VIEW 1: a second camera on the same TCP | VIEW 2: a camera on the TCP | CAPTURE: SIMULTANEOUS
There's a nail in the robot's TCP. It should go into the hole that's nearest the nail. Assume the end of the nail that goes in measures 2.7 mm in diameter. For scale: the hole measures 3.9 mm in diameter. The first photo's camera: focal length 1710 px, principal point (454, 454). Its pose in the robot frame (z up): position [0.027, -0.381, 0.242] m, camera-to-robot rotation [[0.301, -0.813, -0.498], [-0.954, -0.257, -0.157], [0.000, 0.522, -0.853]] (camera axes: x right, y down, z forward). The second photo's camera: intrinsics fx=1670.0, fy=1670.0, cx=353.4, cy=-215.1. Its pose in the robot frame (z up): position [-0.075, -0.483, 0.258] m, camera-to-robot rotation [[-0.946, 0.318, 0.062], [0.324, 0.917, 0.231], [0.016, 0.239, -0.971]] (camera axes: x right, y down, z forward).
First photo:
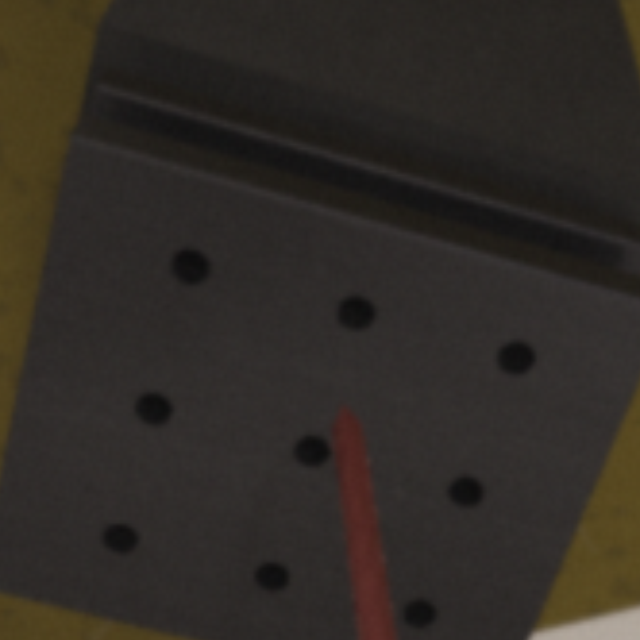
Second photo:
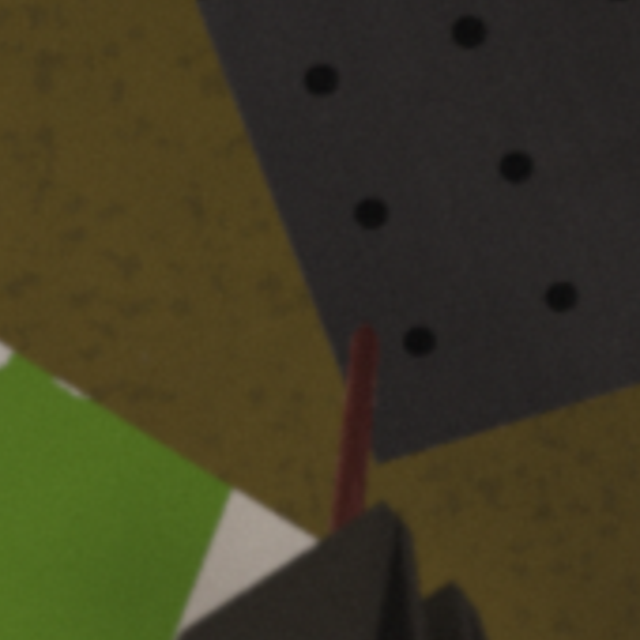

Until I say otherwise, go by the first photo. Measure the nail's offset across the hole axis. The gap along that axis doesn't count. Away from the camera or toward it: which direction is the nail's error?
Toward the camera.
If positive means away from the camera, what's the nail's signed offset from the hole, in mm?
-1 mm
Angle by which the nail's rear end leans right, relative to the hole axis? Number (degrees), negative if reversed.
7
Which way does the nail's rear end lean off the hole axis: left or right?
right
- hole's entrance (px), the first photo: (356, 313)
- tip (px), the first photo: (343, 406)
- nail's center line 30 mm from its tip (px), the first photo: (372, 605)
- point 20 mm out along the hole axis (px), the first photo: (345, 412)
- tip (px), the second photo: (367, 323)
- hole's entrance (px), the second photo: (371, 213)
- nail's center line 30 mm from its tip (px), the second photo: (350, 488)
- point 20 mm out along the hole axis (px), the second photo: (376, 310)
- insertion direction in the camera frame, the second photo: [-0.02, -0.24, 0.97]
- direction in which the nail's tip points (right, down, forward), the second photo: [0.05, -0.13, 0.99]
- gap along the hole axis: 21 mm
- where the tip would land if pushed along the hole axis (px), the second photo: (362, 219)
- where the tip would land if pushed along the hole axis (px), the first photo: (355, 302)
